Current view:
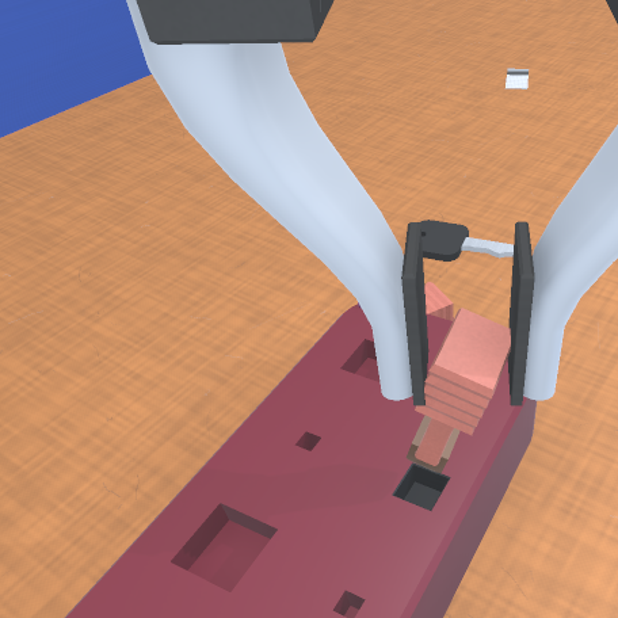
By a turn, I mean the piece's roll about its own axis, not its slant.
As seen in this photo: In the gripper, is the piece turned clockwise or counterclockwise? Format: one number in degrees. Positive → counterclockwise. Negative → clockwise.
-18.6
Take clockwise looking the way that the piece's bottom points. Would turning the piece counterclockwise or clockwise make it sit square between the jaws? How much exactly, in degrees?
Counterclockwise, 18.6°
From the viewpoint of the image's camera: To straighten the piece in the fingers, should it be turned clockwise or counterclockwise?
Counterclockwise
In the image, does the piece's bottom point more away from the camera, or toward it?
Away
